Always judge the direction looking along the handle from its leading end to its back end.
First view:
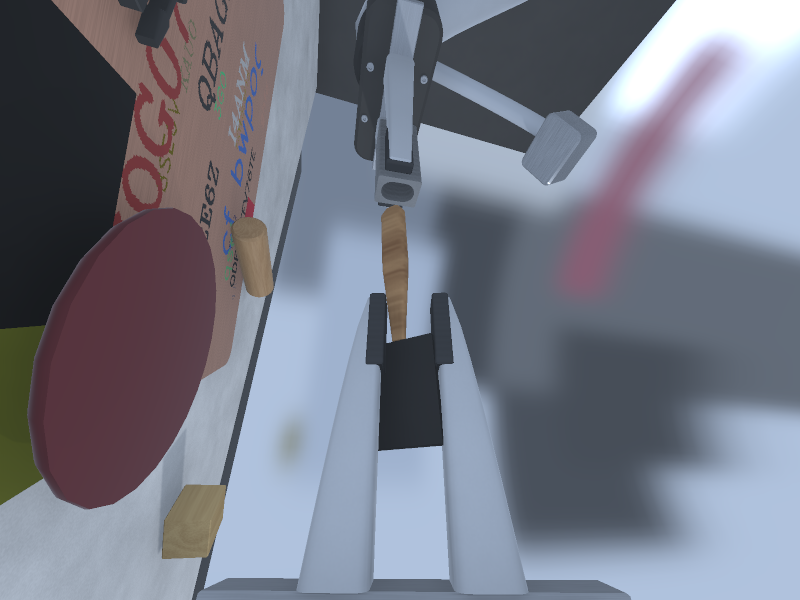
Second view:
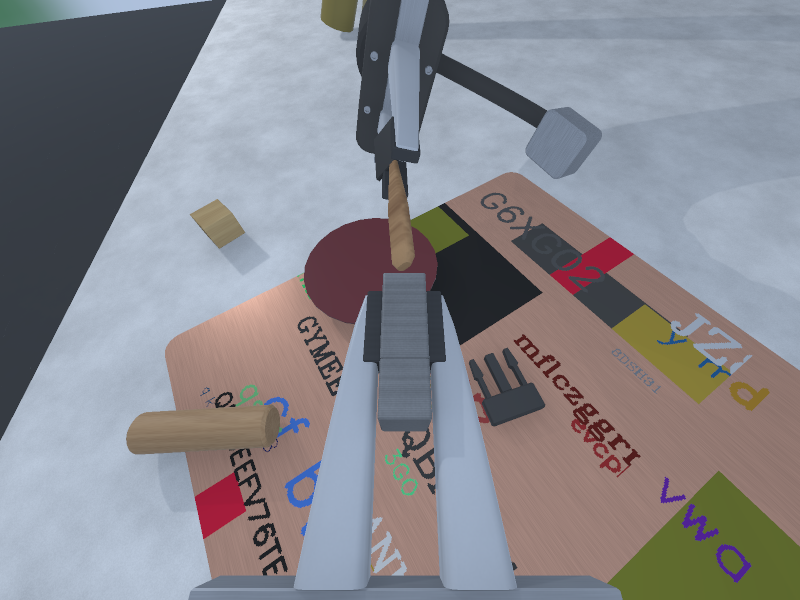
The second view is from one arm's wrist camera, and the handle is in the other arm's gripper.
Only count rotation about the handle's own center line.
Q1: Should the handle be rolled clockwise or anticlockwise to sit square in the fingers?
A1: anticlockwise
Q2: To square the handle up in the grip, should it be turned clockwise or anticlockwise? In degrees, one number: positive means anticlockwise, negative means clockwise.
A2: 26.9
